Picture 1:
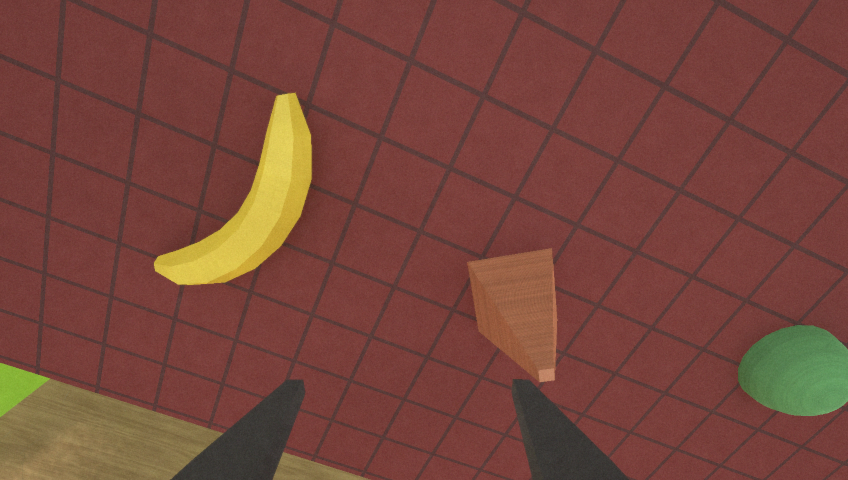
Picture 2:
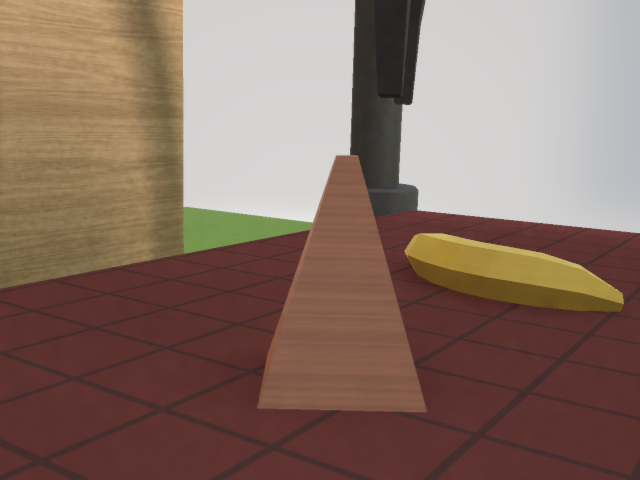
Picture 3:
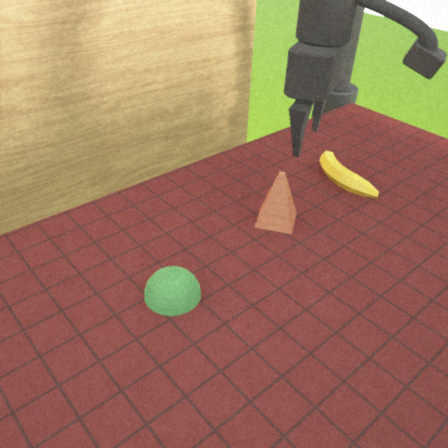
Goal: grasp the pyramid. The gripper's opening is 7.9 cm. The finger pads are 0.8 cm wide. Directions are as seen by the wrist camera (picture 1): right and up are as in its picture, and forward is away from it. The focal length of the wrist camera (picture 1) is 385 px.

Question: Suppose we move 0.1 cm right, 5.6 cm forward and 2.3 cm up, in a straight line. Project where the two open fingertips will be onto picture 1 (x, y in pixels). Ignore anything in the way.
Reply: (339, 302) and (489, 301)

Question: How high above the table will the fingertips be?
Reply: 3.0 cm

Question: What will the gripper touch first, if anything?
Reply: The pyramid

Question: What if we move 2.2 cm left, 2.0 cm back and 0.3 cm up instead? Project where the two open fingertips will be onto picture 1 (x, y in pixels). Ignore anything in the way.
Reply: (218, 397) and (457, 398)

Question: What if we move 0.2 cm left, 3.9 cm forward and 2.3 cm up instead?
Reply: (324, 307) and (488, 306)

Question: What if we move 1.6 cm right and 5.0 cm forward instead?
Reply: (366, 348) and (521, 348)

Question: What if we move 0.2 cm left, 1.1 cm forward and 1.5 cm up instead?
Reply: (308, 339) and (501, 339)

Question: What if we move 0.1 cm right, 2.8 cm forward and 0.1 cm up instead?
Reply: (326, 358) and (499, 358)

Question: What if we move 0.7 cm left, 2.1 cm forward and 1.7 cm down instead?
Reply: (303, 407) and (485, 407)

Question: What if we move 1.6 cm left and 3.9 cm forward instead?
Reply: (295, 355) and (459, 354)
